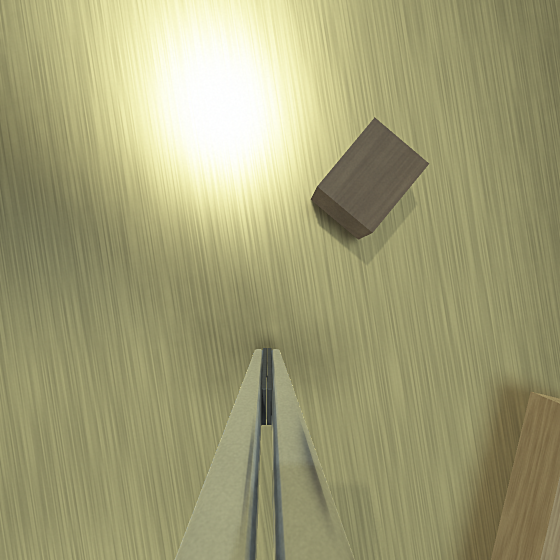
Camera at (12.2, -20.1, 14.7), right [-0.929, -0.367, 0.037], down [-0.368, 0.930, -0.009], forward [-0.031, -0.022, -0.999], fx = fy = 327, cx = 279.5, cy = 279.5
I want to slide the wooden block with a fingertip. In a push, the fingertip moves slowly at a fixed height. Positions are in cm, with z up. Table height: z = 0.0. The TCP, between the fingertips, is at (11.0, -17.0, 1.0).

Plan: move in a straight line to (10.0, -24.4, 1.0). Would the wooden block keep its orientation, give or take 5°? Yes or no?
Yes
